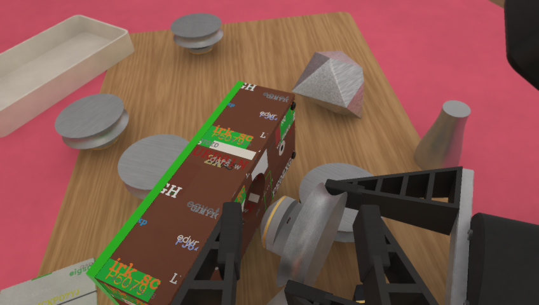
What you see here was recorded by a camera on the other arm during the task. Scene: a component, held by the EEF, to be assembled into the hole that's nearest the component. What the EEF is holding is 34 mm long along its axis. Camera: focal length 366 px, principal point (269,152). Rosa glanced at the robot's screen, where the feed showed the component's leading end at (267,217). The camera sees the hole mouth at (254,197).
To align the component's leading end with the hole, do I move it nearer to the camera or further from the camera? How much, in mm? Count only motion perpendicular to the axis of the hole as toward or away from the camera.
10.6 mm further
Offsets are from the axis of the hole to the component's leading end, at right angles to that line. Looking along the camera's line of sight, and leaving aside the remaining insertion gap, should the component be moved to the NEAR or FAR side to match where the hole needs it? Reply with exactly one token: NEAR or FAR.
FAR
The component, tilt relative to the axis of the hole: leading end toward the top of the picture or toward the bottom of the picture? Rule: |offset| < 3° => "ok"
Up
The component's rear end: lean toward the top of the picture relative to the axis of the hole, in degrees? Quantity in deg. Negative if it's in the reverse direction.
-5
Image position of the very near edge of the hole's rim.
(246,194)
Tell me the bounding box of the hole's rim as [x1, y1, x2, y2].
[243, 172, 264, 222]
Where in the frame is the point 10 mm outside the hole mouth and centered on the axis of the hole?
(270,202)
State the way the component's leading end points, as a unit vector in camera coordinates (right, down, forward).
[-0.88, -0.33, 0.34]
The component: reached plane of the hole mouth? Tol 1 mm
No
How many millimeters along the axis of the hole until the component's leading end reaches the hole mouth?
13.9 mm
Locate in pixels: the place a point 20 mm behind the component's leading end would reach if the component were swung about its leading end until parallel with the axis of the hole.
(302,229)
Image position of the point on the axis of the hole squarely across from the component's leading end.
(276,204)
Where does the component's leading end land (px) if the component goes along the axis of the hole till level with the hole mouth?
(244,209)
